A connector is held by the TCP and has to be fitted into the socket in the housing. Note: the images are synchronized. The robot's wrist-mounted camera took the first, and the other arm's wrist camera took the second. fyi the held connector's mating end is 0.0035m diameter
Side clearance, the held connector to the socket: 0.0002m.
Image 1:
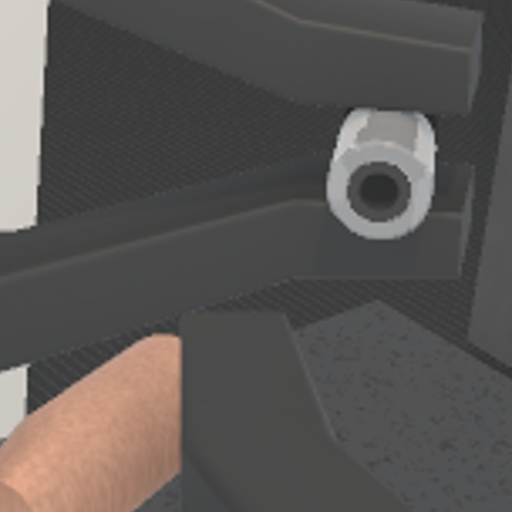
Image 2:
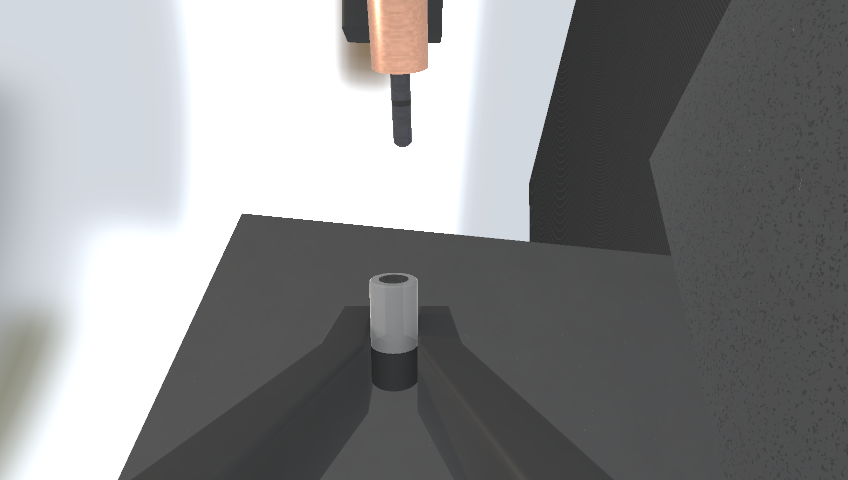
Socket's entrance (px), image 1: [378, 191]

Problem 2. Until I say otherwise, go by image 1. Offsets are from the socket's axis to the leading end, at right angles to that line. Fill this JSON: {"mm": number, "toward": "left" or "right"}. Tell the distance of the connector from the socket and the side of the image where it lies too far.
{"mm": 7.7, "toward": "left"}
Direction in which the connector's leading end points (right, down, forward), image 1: [0.49, -0.21, 0.84]
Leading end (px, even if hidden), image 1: [259, 330]
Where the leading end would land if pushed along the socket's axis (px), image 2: [404, 291]
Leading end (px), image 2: [402, 144]

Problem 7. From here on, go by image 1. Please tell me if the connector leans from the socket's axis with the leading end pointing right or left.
Right

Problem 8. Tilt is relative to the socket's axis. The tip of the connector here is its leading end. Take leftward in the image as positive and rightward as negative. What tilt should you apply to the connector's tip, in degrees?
21°
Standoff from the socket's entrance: 28.8 mm
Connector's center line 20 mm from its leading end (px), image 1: [131, 425]
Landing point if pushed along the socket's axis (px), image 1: [295, 211]
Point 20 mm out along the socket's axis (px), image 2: [392, 187]

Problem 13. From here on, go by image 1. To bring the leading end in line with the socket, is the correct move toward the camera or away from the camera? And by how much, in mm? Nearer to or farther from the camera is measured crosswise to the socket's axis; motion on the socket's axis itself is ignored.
Toward, 4.1 mm
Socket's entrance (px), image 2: [393, 279]
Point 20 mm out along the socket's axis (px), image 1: [366, 267]

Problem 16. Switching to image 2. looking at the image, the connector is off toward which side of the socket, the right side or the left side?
the right side
